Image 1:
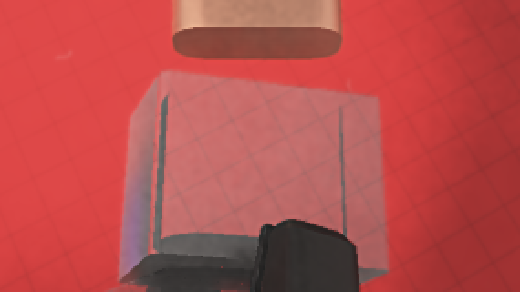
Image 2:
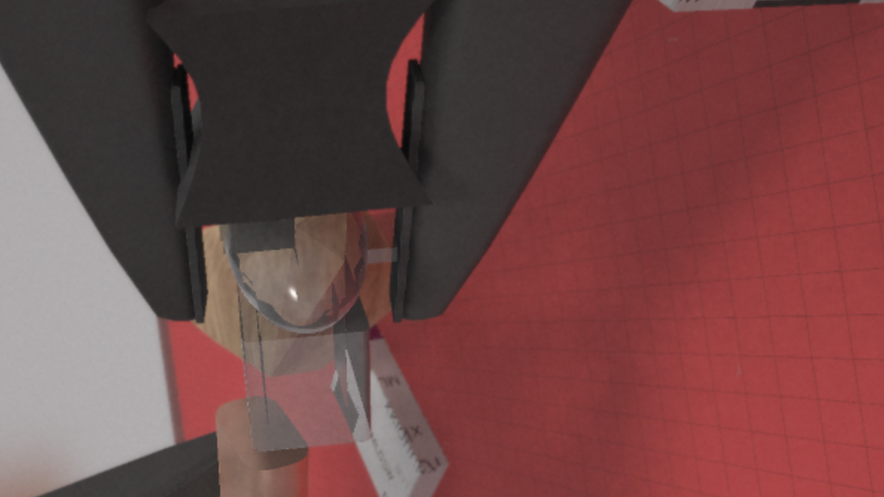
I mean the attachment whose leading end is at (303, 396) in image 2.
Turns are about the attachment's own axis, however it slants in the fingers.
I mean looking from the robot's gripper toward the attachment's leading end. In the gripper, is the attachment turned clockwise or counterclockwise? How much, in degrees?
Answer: 5.6 deg counterclockwise
